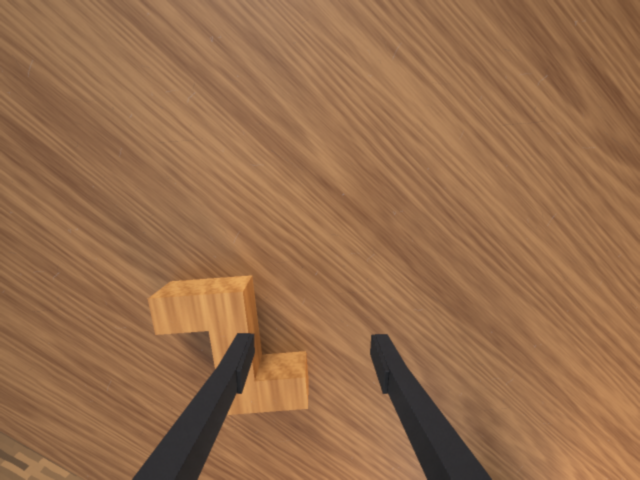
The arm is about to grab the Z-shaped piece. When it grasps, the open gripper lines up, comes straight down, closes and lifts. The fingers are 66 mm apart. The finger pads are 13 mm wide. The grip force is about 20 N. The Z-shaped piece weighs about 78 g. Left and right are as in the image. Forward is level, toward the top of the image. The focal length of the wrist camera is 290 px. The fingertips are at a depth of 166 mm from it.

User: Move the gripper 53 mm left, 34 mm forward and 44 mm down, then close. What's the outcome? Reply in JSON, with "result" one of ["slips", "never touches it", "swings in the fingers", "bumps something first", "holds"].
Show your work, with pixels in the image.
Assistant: Open fingertips: (186, 262) and (283, 264)
Their height above the table: 14 mm
Way in: clear.
Between the pads: nothing. They close 7 mm to the side of it.
Answer: {"result": "never touches it"}
